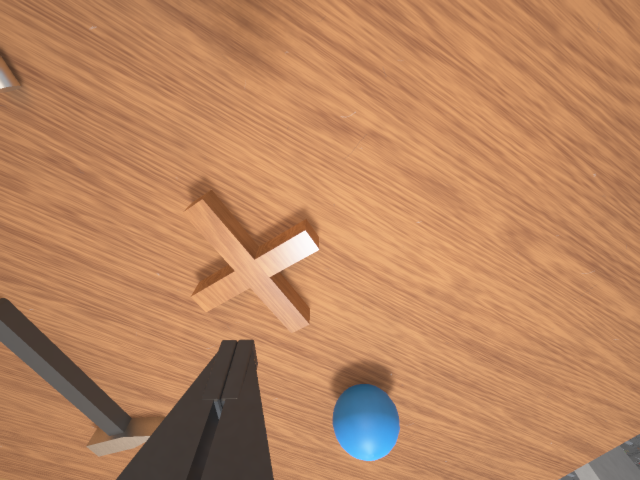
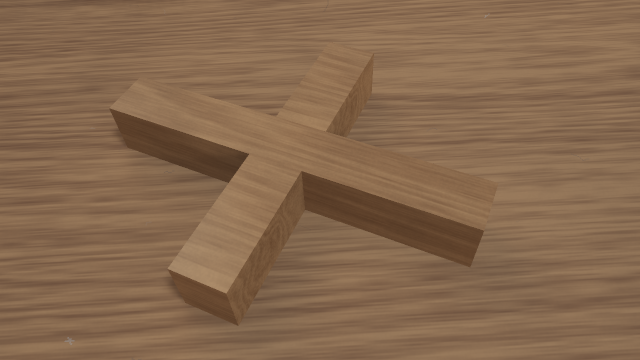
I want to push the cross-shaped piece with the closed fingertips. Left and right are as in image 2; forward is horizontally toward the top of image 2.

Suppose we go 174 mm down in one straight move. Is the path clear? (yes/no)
no
